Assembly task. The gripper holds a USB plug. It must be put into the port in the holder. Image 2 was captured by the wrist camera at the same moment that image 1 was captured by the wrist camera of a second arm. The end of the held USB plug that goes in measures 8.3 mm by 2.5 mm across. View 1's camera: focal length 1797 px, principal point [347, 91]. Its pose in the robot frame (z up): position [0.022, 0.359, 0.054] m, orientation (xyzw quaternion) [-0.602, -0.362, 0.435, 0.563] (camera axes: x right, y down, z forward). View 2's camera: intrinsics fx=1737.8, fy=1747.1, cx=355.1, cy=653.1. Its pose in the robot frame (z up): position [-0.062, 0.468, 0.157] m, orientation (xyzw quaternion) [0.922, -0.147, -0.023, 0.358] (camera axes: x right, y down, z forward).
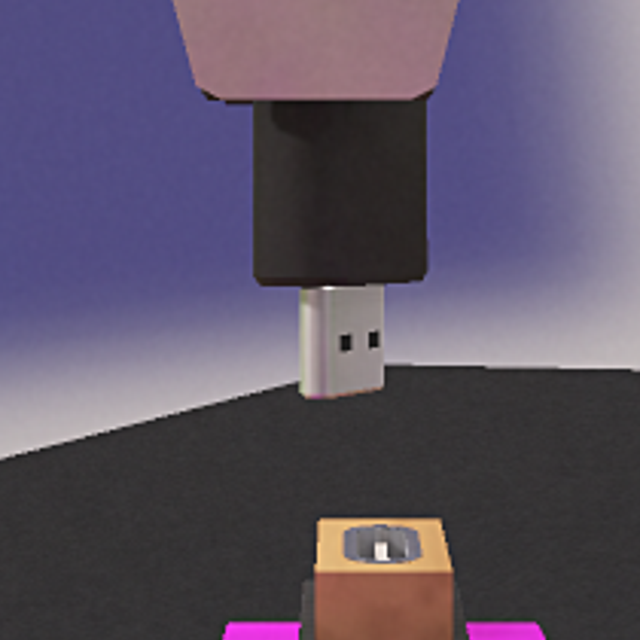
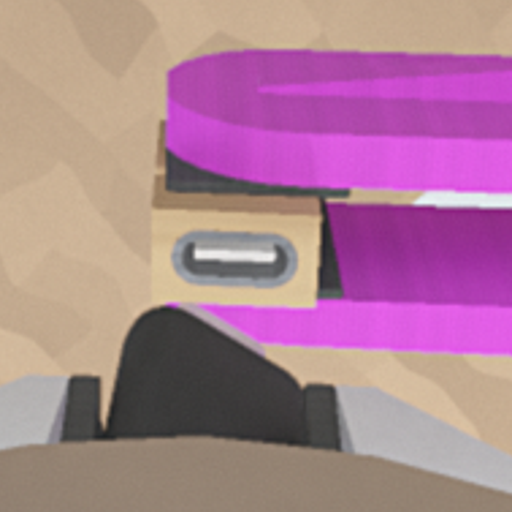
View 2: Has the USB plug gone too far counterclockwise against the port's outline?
No
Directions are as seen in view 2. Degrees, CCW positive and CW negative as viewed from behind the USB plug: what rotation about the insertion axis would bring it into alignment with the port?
30°
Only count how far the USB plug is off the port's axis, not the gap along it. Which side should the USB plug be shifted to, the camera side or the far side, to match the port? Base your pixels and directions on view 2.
The camera side, 2.4 mm.
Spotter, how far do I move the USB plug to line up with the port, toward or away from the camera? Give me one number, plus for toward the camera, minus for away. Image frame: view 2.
+2.4 mm
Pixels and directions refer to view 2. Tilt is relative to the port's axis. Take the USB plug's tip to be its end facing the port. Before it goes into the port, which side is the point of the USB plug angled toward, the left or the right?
It's angled toward the right.
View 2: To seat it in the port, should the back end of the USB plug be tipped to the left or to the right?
right
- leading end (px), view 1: [343, 392]
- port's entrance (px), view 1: [381, 544]
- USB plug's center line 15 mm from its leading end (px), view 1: [343, 159]
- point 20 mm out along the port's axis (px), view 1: [381, 228]
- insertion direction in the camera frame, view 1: [0.00, 1.00, -0.02]
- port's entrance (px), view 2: [234, 259]
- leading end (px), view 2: [219, 333]
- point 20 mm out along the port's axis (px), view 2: [236, 365]
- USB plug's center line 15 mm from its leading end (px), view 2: [209, 421]
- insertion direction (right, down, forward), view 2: [-0.06, -0.58, 0.81]
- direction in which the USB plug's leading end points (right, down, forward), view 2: [-0.01, -0.58, 0.82]
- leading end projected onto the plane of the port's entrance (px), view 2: [219, 286]
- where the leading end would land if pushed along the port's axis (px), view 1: [343, 539]
